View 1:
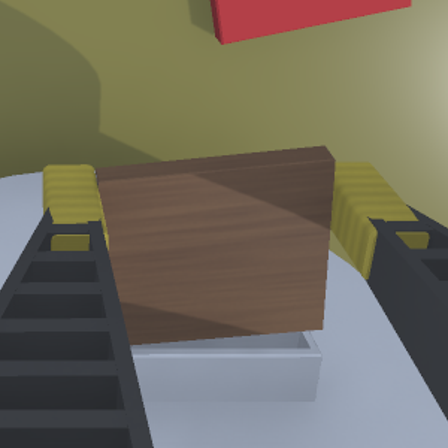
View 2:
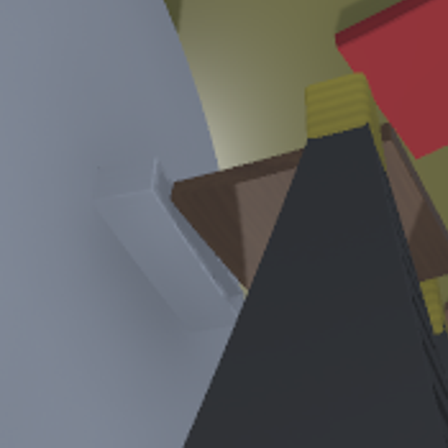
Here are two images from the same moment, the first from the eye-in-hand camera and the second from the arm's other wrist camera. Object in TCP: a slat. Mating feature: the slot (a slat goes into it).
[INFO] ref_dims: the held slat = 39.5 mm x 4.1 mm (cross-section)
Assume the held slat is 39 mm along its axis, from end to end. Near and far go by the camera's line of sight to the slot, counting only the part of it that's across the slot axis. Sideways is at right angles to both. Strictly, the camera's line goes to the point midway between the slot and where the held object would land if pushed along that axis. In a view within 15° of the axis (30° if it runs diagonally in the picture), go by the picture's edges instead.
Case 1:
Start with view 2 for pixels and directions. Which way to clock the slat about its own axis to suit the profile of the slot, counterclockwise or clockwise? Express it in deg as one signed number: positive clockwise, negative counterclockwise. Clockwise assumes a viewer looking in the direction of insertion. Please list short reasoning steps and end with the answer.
Across its leading end, its midline runs from [223, 264] to [225, 246]
Matched to the slot, that would run from [223, 264] to [225, 246]
So it's rolled about 0°
Final answer: 0
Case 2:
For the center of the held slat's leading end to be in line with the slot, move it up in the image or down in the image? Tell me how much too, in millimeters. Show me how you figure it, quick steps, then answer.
Leading end at [224, 255], slot at [203, 247]
Gap along the axis ≈ 3.5 mm
Pushed straight in, it lands at [206, 258]
Its miss has a component of 11.5 px down in the image
Scale that way ≈ 5.2 px/mm
Offset = 11.5 / 5.2 = 2.2 mm
Final answer: 2.2 mm up
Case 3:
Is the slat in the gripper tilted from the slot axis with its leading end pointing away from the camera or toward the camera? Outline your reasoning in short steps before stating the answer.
If it were straight, the slat would be seen about 73° from end-on
It's seen about 65° from end-on
Its back end leans 73 - 65 = 8° toward the camera, so its leading end points away from the camera
Final answer: away
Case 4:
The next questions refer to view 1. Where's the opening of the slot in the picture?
[201, 338]
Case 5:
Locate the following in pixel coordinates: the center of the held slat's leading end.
[213, 330]
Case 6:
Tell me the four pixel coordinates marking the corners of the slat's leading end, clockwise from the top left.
[109, 329], [313, 312], [322, 330], [112, 347]
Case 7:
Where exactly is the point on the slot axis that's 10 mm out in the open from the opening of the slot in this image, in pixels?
[205, 297]
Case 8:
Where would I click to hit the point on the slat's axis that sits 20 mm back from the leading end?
[213, 250]
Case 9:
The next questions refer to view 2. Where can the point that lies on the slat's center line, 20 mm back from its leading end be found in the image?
[325, 232]
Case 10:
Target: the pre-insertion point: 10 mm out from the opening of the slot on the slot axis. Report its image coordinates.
[254, 237]
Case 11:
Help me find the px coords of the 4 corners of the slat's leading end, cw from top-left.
[172, 182], [270, 299], [269, 316], [169, 199]
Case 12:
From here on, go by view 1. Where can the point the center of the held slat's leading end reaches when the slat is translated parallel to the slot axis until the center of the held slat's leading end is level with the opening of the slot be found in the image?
[212, 344]
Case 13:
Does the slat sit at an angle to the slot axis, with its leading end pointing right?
yes
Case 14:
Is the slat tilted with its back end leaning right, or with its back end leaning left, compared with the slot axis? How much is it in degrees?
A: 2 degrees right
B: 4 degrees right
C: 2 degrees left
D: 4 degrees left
D
